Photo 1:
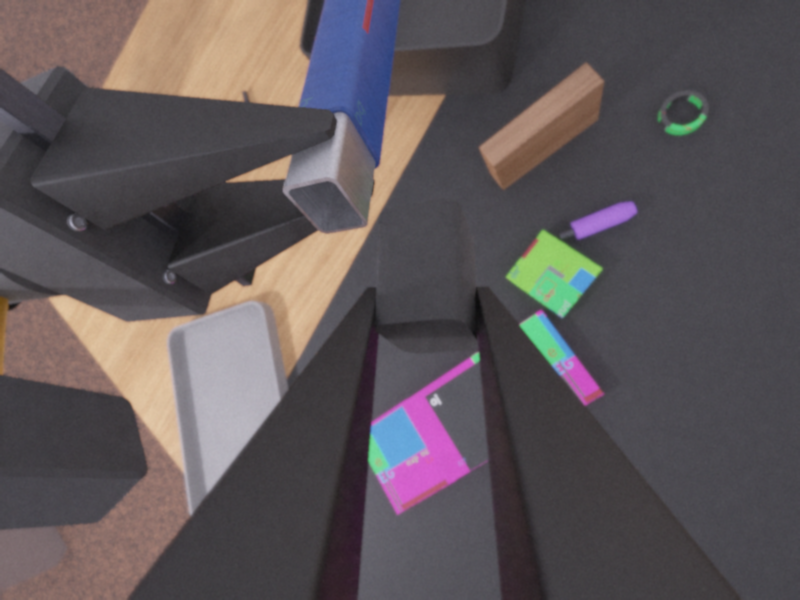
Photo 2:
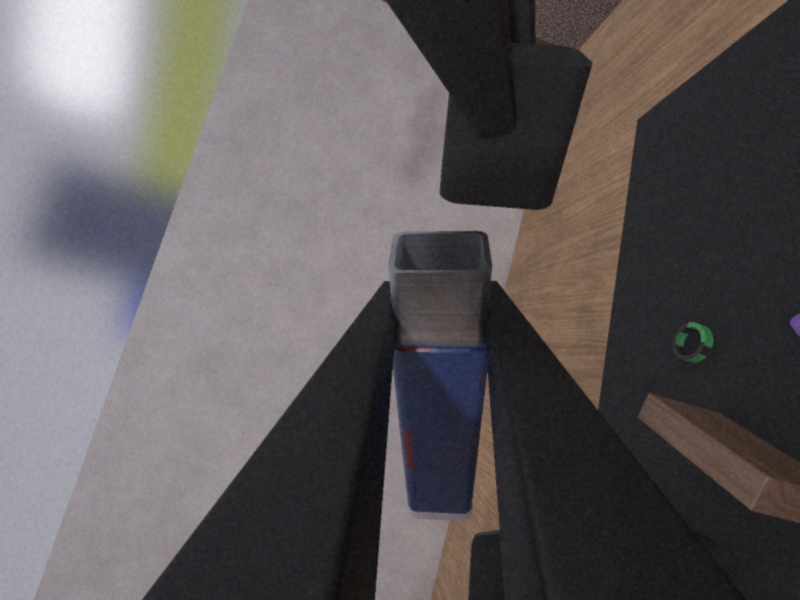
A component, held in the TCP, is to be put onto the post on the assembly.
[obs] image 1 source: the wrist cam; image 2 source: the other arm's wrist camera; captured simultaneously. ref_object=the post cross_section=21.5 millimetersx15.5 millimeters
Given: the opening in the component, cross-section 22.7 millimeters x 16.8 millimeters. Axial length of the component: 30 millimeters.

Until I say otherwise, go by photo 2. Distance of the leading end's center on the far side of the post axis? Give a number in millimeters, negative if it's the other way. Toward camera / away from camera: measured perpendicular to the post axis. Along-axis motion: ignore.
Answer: 25.0
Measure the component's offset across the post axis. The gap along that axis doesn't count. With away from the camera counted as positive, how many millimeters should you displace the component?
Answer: -25.0 mm
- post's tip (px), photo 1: (327,208)
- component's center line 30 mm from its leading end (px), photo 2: (518,53)
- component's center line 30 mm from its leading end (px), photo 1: (429,337)
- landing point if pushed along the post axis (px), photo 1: (429,222)
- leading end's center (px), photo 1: (429,229)
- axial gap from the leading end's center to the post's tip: 2.3 mm
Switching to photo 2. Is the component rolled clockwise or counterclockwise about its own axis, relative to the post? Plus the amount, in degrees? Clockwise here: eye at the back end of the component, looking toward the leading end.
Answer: clockwise, 2°
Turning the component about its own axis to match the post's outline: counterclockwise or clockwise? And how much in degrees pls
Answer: counterclockwise, 2°
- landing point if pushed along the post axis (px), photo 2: (492,195)
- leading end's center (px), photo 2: (493,187)
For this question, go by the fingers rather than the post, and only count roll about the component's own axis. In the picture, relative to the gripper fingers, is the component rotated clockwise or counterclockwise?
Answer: It's rotated counterclockwise.
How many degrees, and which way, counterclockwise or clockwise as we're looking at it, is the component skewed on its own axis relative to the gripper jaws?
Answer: 16 degrees counterclockwise
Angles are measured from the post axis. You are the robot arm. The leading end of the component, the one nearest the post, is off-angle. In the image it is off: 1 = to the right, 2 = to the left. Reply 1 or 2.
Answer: 2
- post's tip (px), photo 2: (439,250)
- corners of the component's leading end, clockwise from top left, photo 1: (373,209), (456,194), (477,246), (407,256)
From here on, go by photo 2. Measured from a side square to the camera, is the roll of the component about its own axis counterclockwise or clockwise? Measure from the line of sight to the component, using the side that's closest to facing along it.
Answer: counterclockwise
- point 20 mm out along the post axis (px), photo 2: (439,162)
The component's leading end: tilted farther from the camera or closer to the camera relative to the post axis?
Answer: closer
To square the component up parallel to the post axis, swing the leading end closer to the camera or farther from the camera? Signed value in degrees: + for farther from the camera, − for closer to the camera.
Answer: 2
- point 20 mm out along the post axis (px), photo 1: (315,273)
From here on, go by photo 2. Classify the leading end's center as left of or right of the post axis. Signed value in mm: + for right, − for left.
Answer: 11.6
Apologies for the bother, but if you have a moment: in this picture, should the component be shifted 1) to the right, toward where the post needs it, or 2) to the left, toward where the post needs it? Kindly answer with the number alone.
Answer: 2
